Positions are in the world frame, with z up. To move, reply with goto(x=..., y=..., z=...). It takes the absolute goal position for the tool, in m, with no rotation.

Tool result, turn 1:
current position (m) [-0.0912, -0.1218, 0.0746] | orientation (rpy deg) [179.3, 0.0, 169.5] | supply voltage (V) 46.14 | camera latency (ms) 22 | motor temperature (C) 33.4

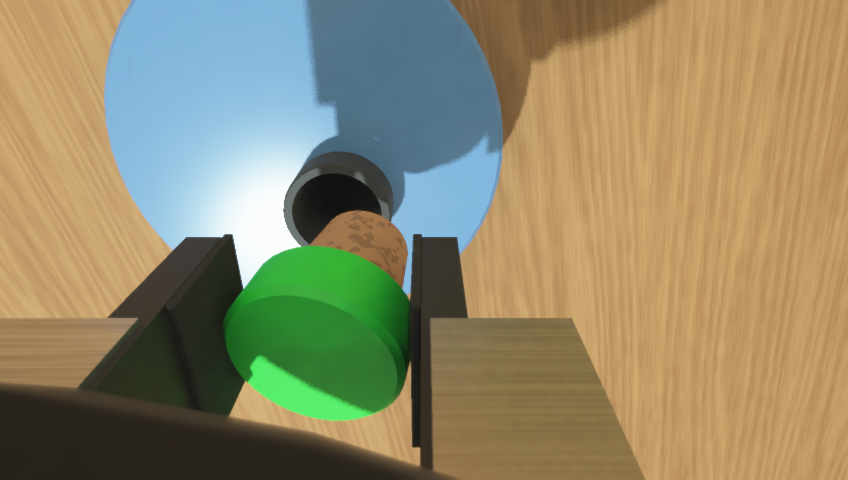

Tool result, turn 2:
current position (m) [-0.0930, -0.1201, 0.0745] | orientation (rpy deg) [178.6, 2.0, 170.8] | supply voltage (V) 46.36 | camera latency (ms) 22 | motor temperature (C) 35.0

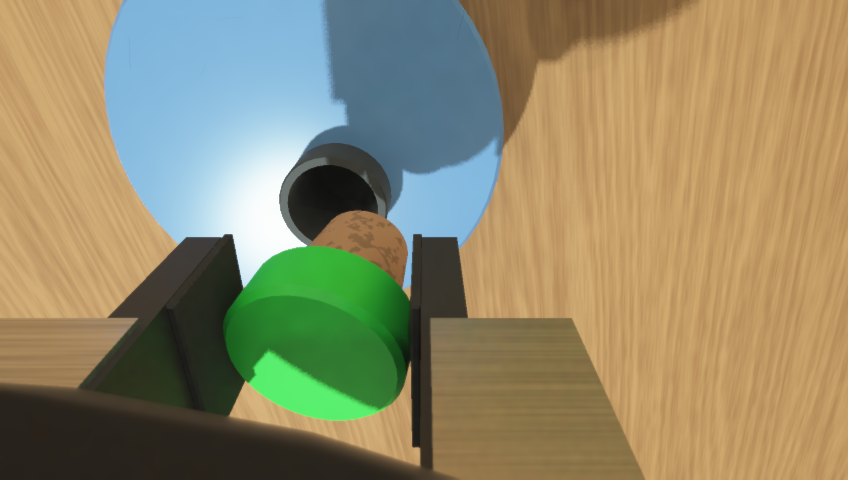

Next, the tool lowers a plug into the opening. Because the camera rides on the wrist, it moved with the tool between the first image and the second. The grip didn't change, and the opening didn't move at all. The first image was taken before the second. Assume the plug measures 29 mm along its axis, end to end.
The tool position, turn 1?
[-0.0912, -0.1218, 0.0746]
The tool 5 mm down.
goto(x=-0.0930, y=-0.1201, z=0.0695)
